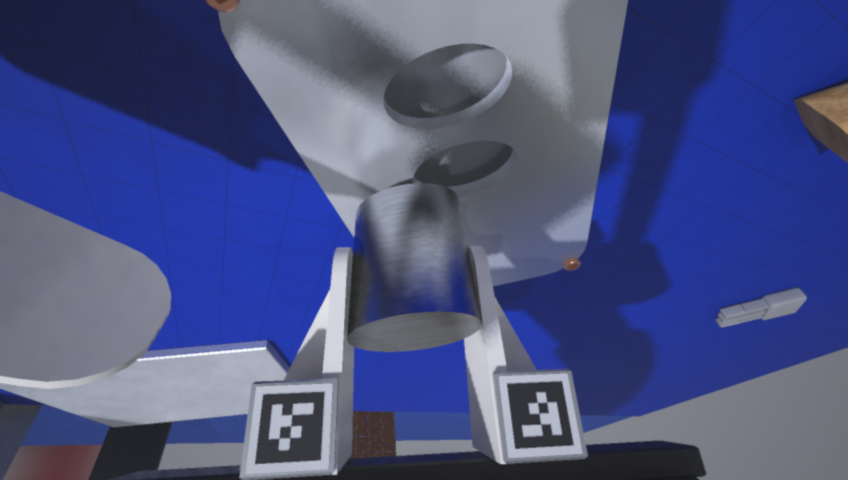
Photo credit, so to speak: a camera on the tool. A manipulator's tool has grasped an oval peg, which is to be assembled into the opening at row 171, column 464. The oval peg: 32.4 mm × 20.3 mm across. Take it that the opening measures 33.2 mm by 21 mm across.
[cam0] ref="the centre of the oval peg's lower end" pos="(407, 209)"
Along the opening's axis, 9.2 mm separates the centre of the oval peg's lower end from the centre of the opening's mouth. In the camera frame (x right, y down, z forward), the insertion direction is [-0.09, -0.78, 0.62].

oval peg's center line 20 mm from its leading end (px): (409, 262)
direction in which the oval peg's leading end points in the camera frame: [-0.06, -0.79, 0.62]
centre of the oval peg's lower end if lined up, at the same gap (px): (469, 191)
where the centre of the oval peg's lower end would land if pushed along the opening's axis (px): (405, 189)
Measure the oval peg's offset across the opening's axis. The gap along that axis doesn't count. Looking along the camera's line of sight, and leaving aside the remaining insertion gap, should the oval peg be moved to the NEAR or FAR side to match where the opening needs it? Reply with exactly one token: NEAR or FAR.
NEAR
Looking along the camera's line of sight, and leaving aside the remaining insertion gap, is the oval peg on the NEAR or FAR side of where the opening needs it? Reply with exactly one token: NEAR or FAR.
FAR
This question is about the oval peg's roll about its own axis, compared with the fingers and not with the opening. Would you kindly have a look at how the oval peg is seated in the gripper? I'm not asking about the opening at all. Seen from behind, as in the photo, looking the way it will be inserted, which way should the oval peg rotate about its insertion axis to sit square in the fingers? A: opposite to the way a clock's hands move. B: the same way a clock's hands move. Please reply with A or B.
B
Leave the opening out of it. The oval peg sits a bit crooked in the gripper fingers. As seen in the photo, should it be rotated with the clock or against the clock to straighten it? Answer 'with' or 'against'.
with
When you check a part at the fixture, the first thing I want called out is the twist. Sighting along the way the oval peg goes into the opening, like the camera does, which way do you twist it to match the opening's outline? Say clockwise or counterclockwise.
counterclockwise
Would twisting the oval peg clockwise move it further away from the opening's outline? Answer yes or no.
Yes
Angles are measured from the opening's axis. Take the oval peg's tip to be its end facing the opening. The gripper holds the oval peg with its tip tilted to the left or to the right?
The tip is tilted to the right.
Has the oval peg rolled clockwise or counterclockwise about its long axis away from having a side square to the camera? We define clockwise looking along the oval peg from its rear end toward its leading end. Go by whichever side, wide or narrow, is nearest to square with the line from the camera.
counterclockwise
